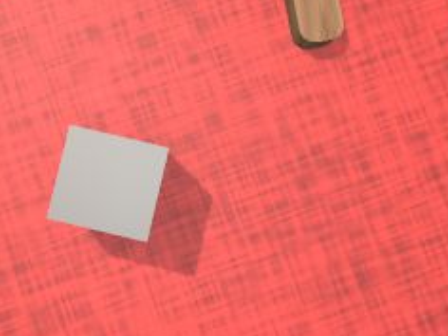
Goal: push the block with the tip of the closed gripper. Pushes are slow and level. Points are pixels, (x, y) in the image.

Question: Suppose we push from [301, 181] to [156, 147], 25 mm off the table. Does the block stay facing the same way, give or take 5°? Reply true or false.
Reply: false
